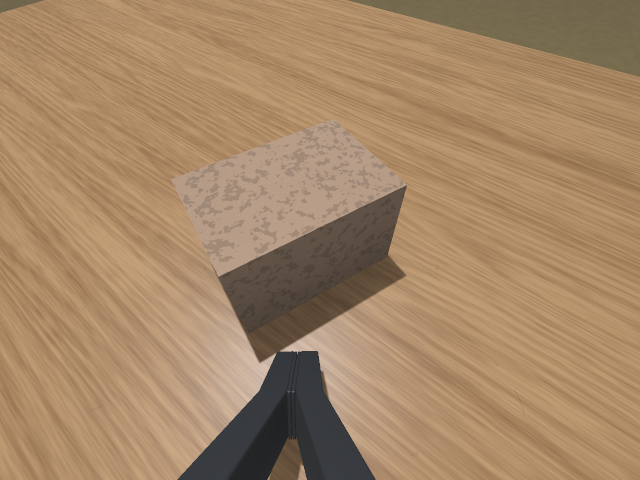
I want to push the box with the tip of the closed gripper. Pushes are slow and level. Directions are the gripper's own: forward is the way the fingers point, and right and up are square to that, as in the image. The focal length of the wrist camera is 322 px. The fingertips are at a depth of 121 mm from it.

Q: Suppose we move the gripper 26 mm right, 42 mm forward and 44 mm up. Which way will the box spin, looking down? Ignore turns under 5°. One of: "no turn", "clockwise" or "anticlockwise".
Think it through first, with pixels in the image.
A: The push goes from [297, 370] to [354, 239].
In the image, it goes mostly up.
The center of mass is at [292, 222]. Projected to the push's height, it's at [295, 243].
The push's line passes right of the center of mass.
Pushing up, right of the center of mass, turns it counterclockwise.
Answer: anticlockwise
